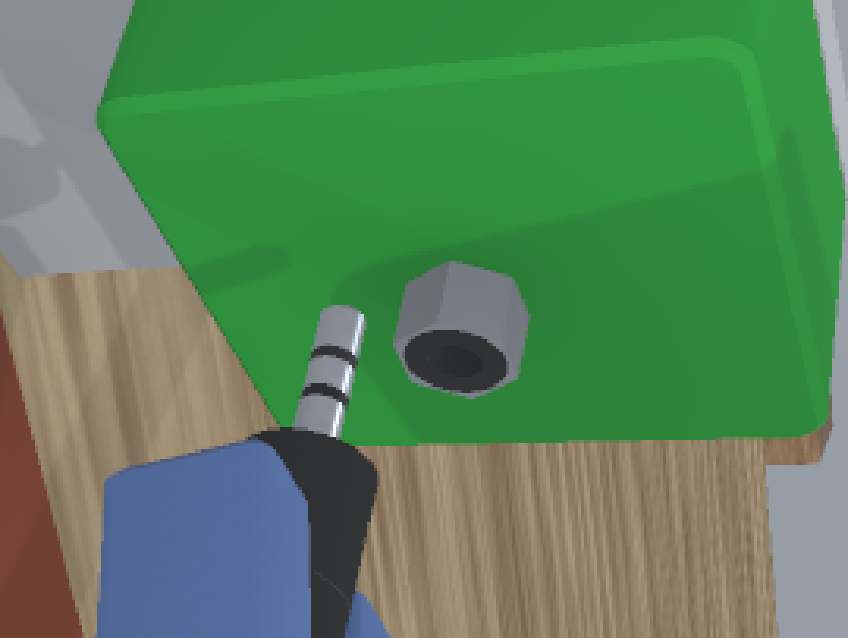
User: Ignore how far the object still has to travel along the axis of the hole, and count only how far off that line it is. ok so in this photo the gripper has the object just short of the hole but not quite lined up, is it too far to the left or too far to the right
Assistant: too far to the left

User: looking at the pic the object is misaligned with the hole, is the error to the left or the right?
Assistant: to the left

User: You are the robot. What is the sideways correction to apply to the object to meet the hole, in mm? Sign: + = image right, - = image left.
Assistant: +9 mm

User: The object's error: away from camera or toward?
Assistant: Toward the camera.

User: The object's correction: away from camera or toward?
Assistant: Away from the camera.
